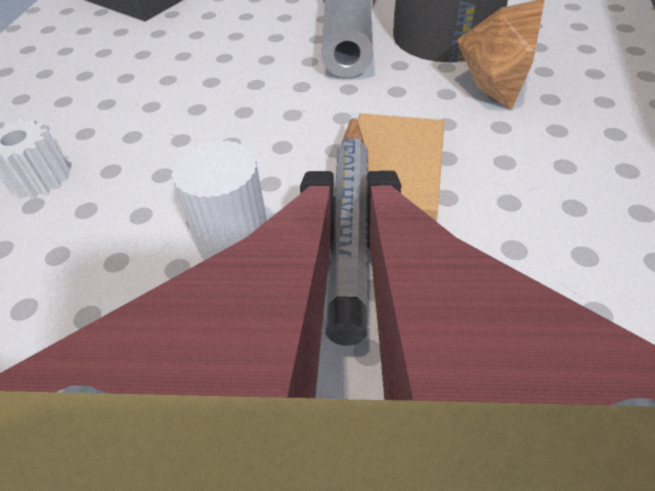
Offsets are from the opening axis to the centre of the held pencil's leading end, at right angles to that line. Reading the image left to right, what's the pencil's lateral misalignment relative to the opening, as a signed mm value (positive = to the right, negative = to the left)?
+2.6 mm
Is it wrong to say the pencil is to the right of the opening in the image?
No
